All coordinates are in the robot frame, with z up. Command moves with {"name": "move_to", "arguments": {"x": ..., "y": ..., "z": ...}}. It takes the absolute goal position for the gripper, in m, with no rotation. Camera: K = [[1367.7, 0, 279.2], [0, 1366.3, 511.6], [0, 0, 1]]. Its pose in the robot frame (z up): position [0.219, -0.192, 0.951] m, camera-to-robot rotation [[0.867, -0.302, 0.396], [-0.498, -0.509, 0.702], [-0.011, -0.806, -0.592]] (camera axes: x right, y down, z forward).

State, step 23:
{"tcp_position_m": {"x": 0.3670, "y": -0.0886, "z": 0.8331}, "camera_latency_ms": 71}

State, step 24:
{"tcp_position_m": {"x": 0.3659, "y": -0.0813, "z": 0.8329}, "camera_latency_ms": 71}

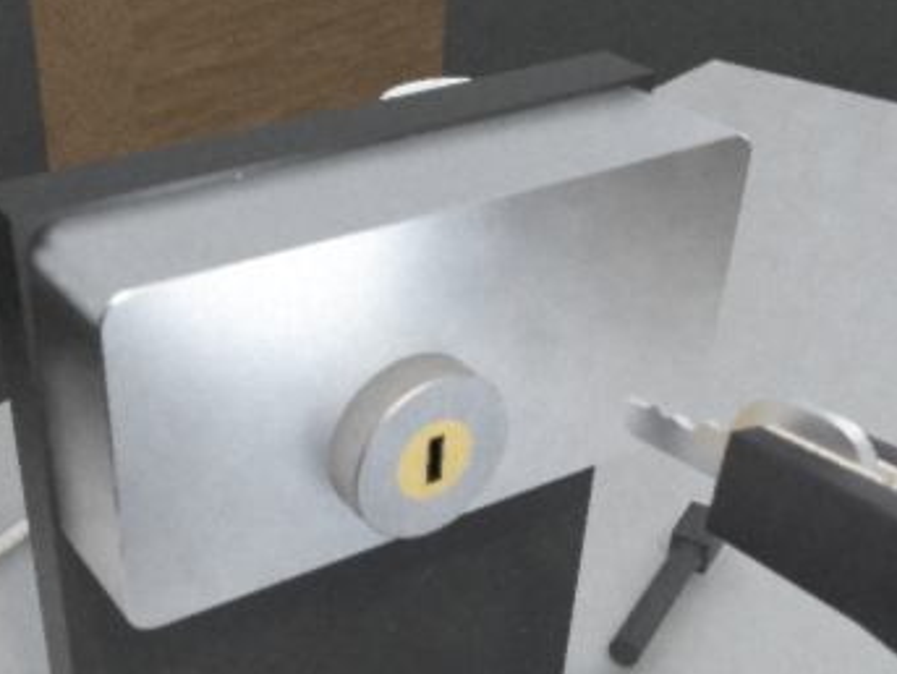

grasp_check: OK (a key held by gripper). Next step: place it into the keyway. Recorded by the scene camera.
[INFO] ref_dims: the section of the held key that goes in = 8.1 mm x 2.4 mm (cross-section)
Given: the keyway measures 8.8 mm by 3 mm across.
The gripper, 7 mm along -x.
{"name": "move_to", "arguments": {"x": 0.3589, "y": -0.0813, "z": 0.8329}}
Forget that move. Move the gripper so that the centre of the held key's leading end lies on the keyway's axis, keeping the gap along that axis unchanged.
{"name": "move_to", "arguments": {"x": 0.3288, "y": -0.0813, "z": 0.8330}}
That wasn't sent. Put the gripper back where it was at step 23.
{"name": "move_to", "arguments": {"x": 0.3670, "y": -0.0886, "z": 0.8331}}
